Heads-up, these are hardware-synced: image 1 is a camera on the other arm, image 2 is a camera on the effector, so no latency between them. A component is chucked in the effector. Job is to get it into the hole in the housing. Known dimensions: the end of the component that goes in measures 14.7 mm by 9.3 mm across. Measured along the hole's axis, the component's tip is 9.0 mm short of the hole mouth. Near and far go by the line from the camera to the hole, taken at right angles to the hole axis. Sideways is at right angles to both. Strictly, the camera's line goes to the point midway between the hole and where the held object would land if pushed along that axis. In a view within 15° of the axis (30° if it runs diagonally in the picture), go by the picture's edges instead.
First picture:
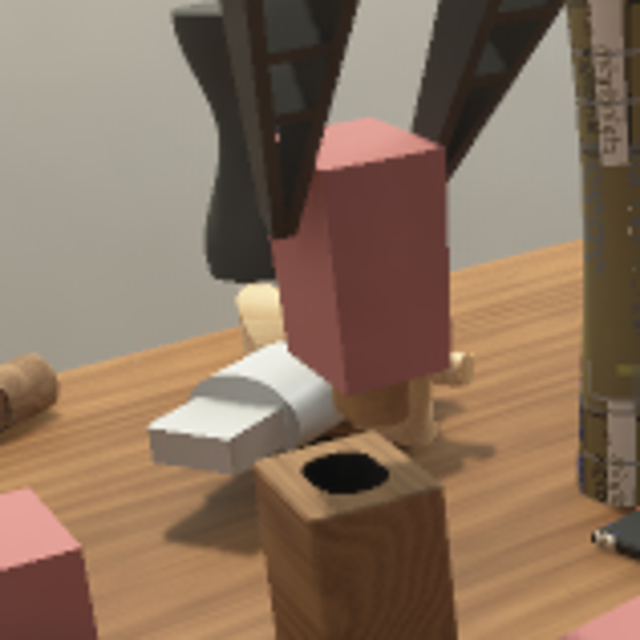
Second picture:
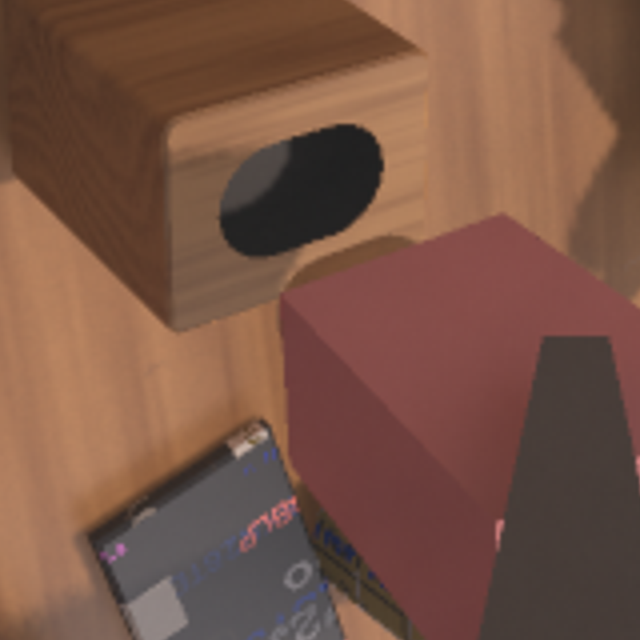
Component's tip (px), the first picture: (372, 410)
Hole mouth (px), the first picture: (344, 472)
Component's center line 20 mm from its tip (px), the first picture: (360, 283)
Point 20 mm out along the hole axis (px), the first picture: (329, 346)
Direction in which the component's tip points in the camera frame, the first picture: [0.06, 0.93, 0.36]
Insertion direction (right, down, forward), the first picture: [0.08, 0.95, 0.32]
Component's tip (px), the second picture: (350, 290)
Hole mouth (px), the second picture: (303, 190)
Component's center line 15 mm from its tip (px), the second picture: (442, 379)
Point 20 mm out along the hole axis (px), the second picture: (432, 295)
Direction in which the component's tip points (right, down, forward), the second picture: [-0.58, -0.34, 0.74]
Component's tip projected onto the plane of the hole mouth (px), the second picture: (295, 244)
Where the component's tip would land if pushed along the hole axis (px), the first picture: (379, 465)
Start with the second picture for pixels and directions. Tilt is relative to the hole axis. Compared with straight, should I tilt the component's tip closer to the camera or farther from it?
Closer to the camera.
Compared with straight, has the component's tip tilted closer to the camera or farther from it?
Farther from the camera.
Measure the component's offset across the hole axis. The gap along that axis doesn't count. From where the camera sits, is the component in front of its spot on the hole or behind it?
behind
